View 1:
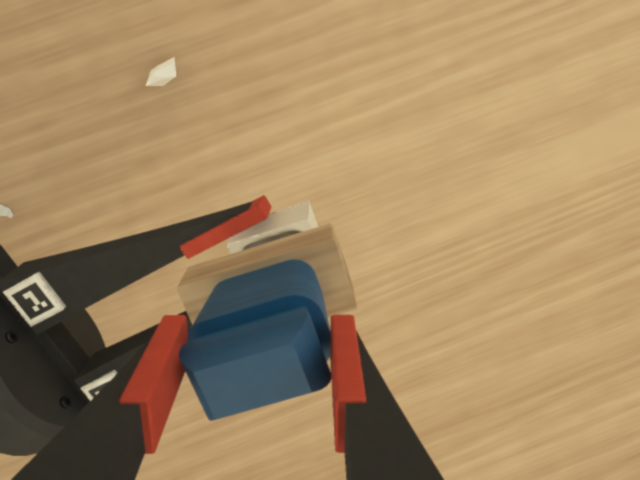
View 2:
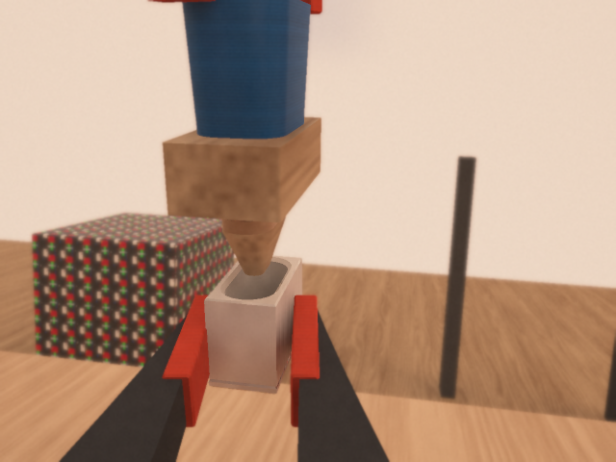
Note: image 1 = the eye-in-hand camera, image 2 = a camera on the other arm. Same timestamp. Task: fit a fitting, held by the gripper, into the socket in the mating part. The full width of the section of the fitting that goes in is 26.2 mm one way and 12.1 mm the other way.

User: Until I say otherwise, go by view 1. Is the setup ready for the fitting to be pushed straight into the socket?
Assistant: Yes. It's lined up and straight, so push it straight in.
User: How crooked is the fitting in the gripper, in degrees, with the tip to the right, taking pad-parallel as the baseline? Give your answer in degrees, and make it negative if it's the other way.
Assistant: 0
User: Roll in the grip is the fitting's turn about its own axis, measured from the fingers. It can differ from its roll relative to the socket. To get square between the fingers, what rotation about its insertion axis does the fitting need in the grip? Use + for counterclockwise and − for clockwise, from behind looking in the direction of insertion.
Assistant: -18°
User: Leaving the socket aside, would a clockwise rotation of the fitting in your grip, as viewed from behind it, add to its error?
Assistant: No
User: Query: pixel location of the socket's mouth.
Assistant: (275, 253)
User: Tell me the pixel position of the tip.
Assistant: (274, 255)
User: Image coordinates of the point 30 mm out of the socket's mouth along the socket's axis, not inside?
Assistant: (269, 288)
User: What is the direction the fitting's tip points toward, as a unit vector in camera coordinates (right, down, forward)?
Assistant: [-0.01, -0.34, 0.94]
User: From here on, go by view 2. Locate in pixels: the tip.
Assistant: (257, 267)
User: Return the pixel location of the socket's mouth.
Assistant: (257, 276)
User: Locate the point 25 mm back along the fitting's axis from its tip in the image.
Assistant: (255, 170)
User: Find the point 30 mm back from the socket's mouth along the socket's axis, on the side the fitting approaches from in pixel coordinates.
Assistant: (255, 159)
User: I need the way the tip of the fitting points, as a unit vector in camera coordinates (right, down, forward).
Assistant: [-0.01, 0.95, 0.31]
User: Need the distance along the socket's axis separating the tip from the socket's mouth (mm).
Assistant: 2.3
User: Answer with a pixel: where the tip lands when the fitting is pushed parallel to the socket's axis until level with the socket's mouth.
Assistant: (257, 276)
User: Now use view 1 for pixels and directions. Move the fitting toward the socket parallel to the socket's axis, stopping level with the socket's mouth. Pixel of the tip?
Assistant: (275, 252)
